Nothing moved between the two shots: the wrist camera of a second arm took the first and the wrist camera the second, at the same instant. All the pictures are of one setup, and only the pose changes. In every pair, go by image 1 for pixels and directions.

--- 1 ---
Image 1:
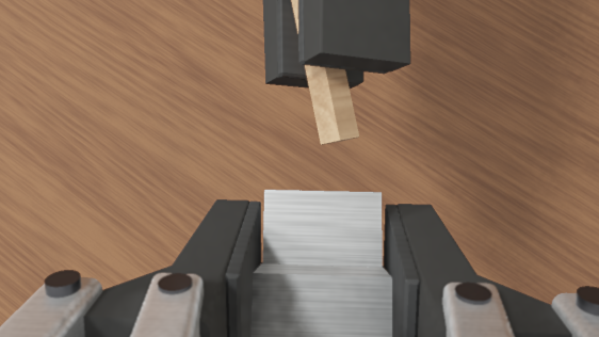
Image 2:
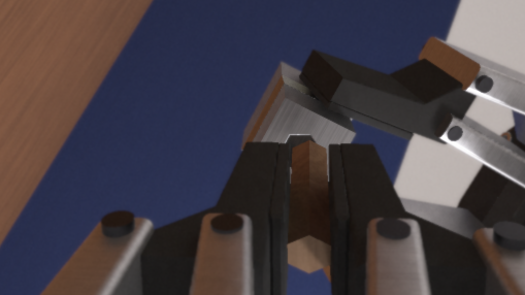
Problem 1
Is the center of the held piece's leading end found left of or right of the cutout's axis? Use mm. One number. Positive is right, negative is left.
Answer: 3.3

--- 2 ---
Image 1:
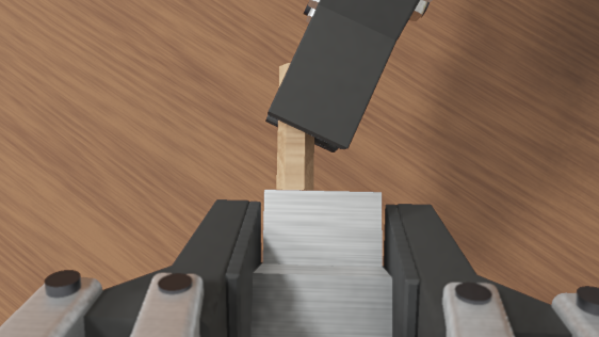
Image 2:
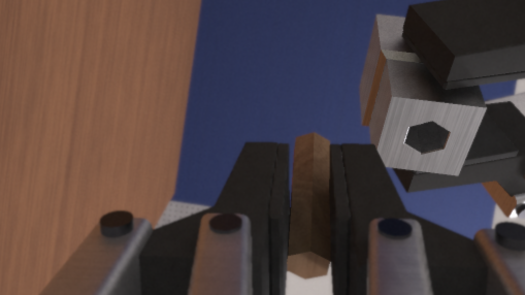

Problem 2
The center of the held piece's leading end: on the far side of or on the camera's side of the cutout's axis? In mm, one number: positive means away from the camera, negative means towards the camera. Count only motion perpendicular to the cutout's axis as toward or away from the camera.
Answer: 24.1

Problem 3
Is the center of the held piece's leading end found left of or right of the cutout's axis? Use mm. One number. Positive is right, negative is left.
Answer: -5.9

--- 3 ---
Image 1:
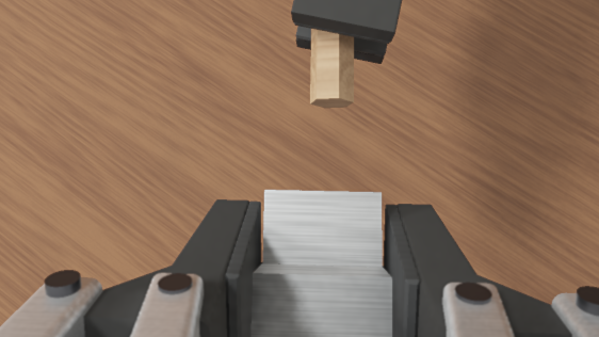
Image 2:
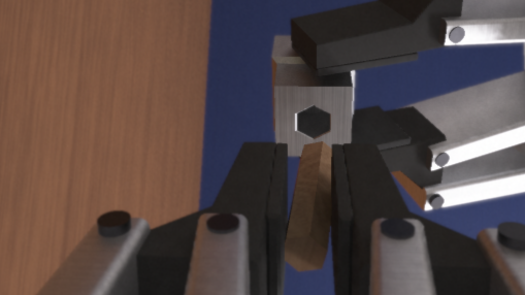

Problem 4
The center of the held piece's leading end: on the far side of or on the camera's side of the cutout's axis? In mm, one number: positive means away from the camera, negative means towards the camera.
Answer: -1.1

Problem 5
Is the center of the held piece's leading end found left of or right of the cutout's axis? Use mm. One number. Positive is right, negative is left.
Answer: 1.6

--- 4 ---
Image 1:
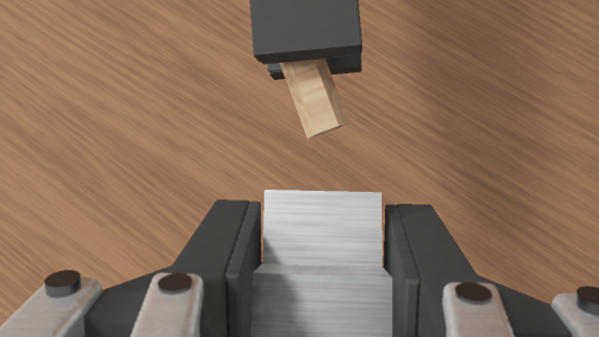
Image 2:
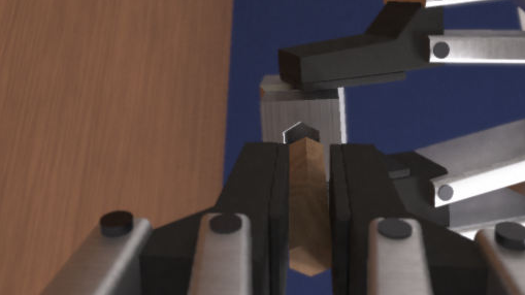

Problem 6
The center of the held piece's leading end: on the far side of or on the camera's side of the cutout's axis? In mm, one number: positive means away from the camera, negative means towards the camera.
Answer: -1.4

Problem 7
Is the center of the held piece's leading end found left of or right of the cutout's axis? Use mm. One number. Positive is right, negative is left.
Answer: 1.0

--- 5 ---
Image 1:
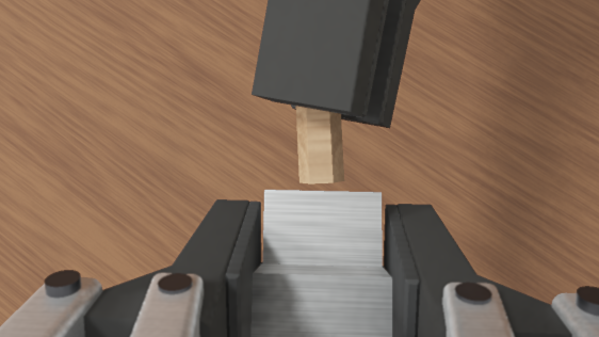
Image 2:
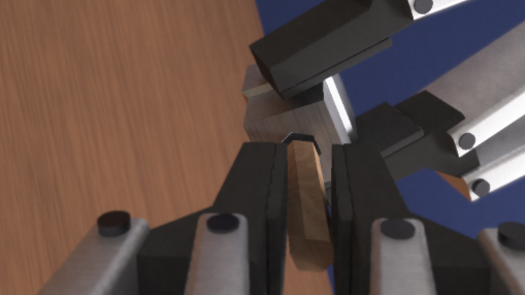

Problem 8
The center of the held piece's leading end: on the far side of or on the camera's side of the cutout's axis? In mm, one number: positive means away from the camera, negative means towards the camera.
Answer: -0.1

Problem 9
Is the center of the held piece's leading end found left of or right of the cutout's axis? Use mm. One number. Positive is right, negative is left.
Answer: -0.2

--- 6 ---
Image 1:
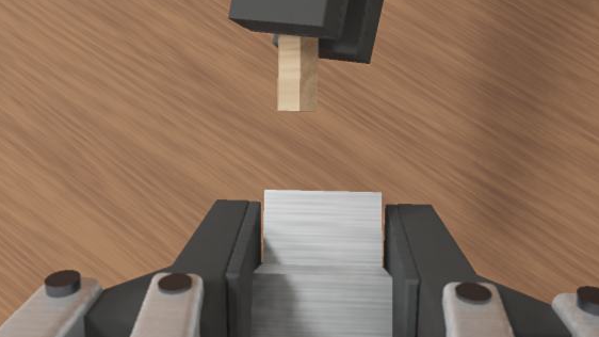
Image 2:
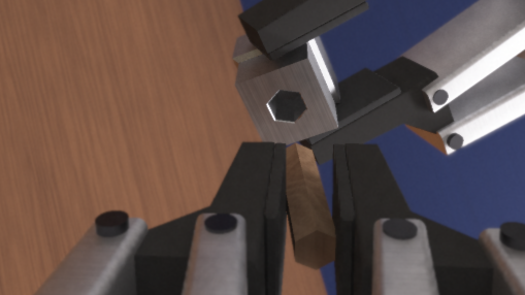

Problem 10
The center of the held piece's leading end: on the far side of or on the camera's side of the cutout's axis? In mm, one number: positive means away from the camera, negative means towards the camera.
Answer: 0.2

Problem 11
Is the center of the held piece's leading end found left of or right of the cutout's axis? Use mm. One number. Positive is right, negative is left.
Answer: -5.2
